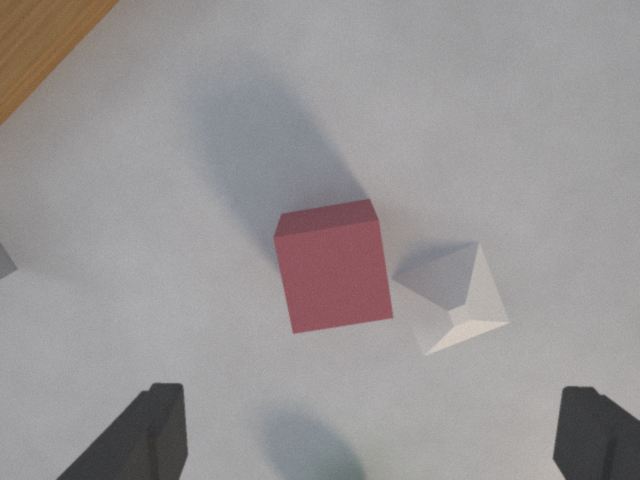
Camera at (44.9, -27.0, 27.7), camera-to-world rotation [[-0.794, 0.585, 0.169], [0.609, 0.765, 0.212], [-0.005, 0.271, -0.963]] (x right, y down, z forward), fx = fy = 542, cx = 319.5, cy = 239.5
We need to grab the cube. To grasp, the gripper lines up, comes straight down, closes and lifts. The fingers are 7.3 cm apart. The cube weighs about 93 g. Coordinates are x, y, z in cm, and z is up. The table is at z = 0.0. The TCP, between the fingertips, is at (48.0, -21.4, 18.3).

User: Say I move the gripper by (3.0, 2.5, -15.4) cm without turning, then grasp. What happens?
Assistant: It's held firmly, and lifts cleanly.

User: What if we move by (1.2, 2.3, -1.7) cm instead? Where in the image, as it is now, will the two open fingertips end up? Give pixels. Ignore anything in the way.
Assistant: (231, 472) and (536, 474)

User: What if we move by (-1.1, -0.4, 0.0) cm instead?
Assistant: (215, 377) and (594, 380)

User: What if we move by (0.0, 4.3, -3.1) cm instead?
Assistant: (320, 462) and (591, 465)

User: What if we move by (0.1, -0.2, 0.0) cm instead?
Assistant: (175, 415) and (546, 418)

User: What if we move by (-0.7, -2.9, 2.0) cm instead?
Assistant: (59, 337) and (553, 341)
